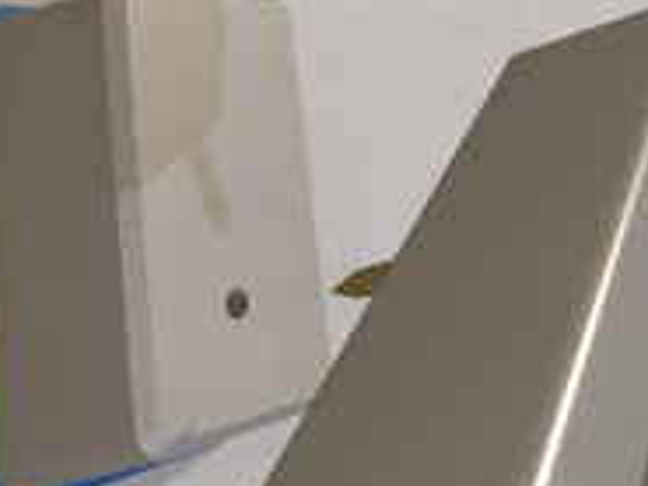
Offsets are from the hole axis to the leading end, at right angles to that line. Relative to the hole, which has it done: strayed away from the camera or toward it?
toward
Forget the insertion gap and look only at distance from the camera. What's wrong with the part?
Too close to the camera.
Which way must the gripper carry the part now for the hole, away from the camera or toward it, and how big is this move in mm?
Away from the camera, 2 mm.
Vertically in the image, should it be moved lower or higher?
Higher
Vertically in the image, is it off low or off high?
Low
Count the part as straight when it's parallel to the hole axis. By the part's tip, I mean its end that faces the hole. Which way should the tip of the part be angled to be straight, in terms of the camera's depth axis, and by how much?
Toward the camera, 15°
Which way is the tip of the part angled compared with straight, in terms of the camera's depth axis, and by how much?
Away from the camera, 15°
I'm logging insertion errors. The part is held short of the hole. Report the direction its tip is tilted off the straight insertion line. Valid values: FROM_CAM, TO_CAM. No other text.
FROM_CAM
